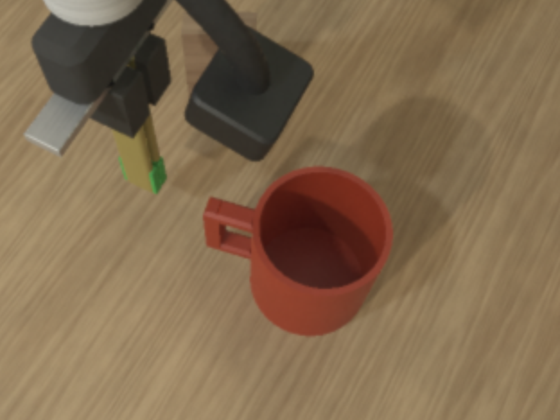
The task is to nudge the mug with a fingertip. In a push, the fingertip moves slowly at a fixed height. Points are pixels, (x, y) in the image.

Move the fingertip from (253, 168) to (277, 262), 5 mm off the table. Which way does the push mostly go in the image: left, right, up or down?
down

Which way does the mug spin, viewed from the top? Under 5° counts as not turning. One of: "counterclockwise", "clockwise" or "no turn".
counterclockwise
